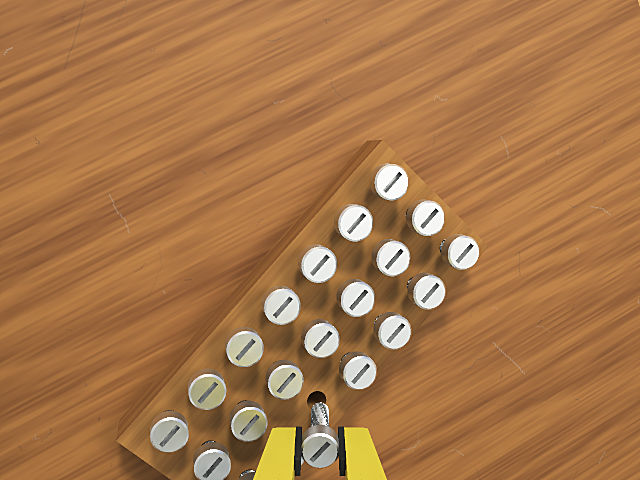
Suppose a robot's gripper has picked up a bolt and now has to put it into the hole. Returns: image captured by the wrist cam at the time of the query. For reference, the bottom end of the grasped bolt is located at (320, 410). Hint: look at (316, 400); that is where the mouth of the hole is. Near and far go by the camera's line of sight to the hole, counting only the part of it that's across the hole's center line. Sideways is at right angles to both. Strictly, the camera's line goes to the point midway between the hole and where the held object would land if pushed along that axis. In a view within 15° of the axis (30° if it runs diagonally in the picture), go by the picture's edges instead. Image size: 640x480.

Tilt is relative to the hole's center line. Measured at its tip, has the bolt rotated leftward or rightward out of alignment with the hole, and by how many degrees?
Rightward, 14°
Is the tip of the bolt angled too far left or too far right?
Too far right
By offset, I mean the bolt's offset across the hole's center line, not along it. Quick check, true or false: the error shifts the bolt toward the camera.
False
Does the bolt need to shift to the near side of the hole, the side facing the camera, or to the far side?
near
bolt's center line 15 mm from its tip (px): (320, 432)
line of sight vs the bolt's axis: 26°
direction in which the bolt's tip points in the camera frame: [0.00, -0.20, 0.98]
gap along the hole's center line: 2.7 mm
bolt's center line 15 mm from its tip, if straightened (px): (331, 428)
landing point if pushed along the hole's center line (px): (318, 407)
